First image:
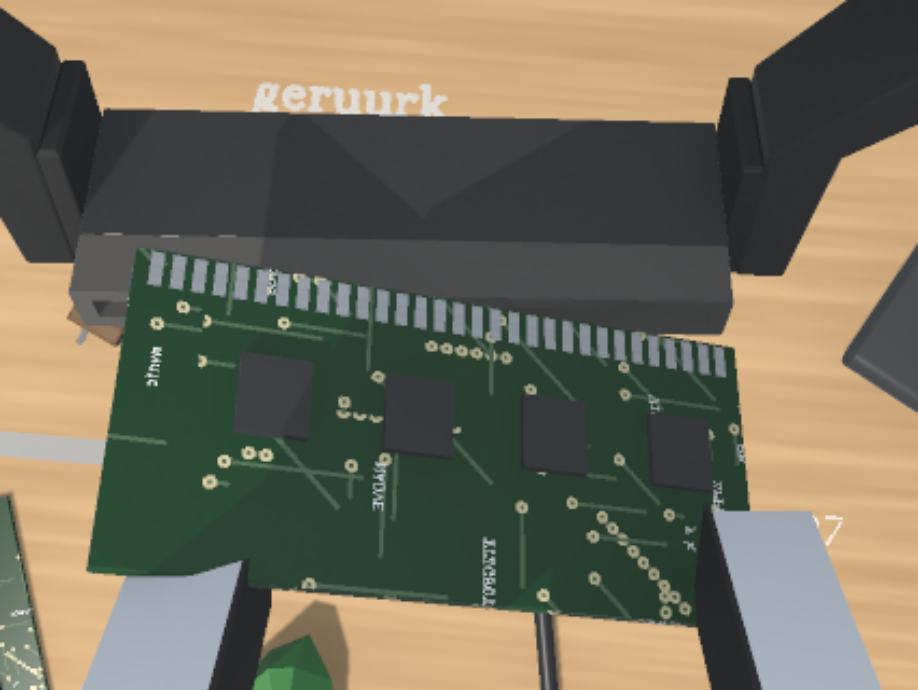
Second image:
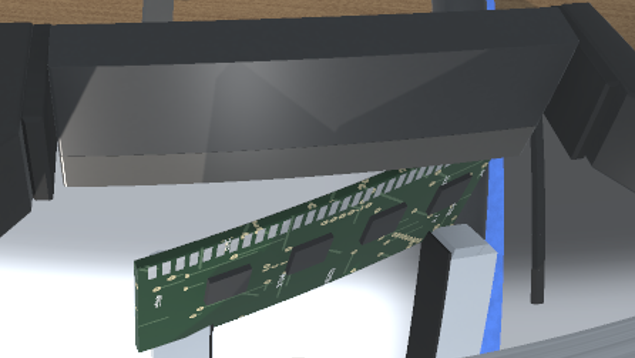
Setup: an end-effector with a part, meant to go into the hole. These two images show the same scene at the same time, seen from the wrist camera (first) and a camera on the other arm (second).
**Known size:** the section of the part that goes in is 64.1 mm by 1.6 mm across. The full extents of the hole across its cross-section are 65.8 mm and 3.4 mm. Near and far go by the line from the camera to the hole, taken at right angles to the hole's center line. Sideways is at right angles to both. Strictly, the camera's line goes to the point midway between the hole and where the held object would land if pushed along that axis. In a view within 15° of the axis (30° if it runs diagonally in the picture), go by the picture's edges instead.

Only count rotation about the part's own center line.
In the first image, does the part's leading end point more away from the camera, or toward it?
away
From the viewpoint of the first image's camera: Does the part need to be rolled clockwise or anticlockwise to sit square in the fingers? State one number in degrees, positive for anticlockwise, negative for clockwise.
17.7
